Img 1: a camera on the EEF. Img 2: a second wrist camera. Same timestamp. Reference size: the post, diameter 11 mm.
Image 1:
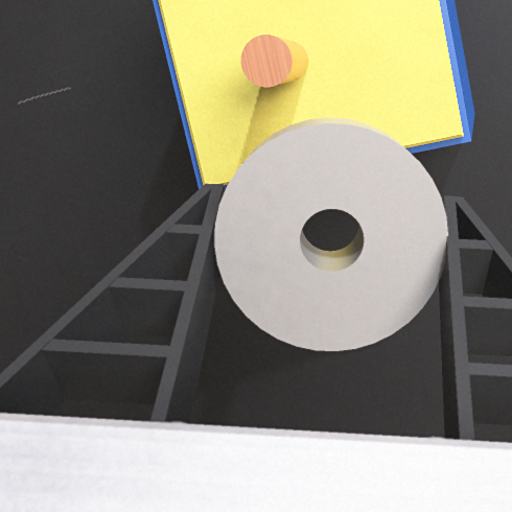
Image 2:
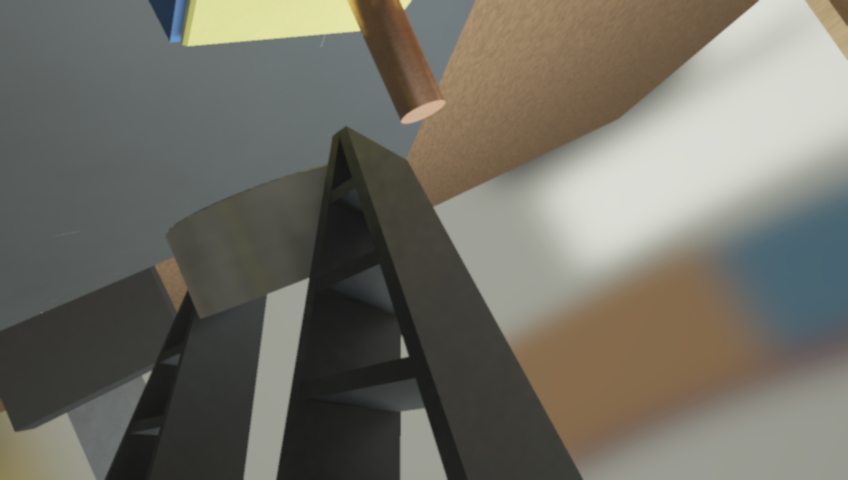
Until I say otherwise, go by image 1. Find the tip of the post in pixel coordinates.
[266, 60]
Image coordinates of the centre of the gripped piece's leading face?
[330, 222]
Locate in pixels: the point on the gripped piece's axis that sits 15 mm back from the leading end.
[331, 239]
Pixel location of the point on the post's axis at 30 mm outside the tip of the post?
[243, 60]
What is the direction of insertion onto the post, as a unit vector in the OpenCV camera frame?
[0.03, -0.18, 0.98]
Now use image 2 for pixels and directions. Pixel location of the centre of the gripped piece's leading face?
[286, 197]
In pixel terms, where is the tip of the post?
[423, 112]
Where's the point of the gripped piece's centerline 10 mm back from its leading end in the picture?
[305, 244]
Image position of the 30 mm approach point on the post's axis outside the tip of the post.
[477, 232]
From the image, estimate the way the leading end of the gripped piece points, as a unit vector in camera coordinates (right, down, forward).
[-0.36, -0.93, -0.06]
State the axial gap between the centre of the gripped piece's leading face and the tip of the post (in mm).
8.1 mm
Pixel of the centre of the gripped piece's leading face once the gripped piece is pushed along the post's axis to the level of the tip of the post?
[269, 159]
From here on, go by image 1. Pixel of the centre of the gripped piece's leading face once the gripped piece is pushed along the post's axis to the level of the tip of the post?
[332, 215]
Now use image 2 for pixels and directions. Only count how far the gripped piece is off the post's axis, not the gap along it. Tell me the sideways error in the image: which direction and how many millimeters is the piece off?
Left, 33.4 mm
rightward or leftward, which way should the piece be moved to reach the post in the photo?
rightward
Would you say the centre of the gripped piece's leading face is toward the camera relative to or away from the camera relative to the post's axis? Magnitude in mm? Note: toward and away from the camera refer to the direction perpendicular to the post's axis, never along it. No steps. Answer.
toward, 13.0 mm
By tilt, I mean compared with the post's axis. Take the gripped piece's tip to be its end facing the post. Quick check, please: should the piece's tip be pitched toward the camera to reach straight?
No
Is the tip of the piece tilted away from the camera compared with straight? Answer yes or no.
no
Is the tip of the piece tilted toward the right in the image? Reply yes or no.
yes
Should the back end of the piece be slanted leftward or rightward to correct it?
It should be slanted rightward.
